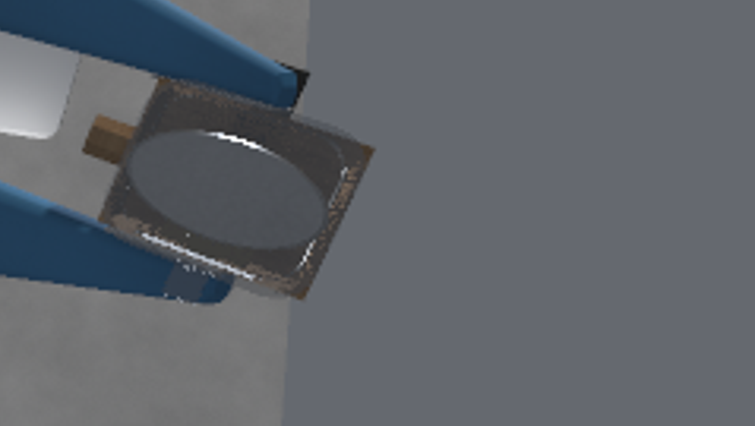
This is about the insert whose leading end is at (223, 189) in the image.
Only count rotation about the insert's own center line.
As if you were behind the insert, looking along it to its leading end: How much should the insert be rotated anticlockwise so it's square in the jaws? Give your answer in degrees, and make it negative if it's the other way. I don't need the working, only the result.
-6

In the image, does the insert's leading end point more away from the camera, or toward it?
toward
